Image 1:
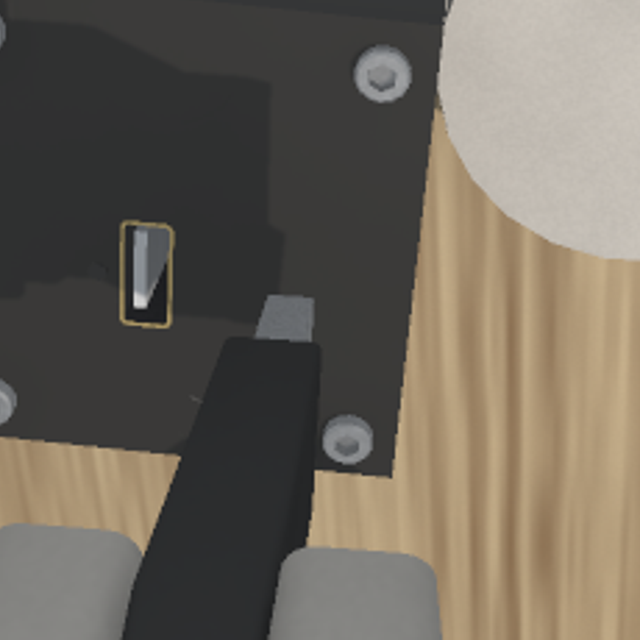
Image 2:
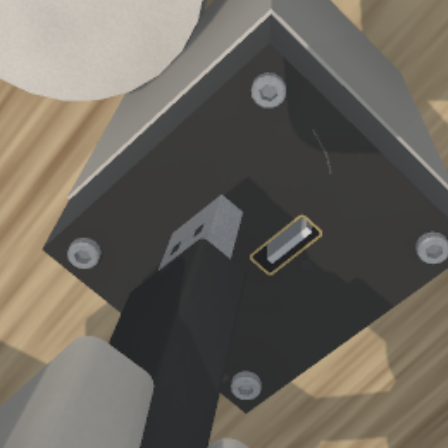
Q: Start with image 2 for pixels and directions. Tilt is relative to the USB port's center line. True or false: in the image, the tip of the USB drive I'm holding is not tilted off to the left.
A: True

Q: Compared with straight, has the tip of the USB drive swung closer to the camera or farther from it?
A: closer

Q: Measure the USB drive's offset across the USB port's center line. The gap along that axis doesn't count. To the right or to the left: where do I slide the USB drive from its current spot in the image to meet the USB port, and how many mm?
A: To the right, 13.1 mm

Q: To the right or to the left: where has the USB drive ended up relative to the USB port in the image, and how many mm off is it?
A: To the left, 13.1 mm

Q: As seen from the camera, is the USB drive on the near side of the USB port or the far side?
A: near
